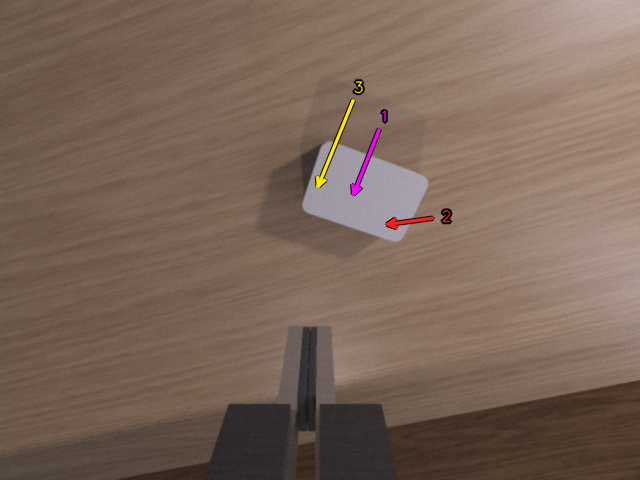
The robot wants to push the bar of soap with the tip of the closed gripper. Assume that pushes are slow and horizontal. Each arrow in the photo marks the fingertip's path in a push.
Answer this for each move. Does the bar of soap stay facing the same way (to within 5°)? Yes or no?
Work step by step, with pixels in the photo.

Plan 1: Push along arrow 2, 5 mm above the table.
Center of mass: [362, 191]
Path: [432, 218] to [387, 224]
Looking along the push, its line passes 37 mm left of the center of mass.
Pushing on the left turns it clockwise.
Answer: No
